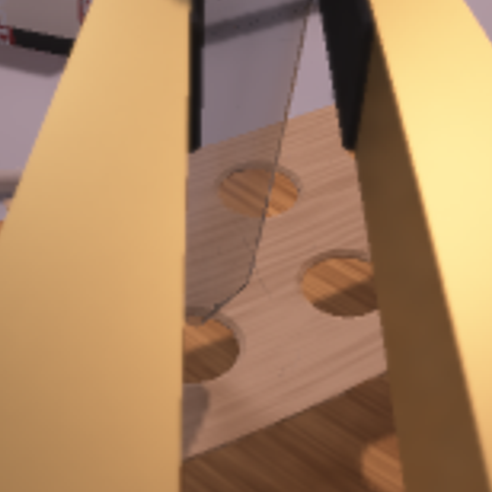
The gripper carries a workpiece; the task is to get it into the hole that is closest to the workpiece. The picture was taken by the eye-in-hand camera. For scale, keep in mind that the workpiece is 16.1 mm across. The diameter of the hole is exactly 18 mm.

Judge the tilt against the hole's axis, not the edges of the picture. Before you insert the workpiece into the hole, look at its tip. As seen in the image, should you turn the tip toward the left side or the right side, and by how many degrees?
The right side, 6 degrees

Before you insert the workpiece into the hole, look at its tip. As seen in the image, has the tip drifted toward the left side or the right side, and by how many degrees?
The left side, 6 degrees

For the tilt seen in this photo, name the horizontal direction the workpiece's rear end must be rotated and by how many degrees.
Left, 6°
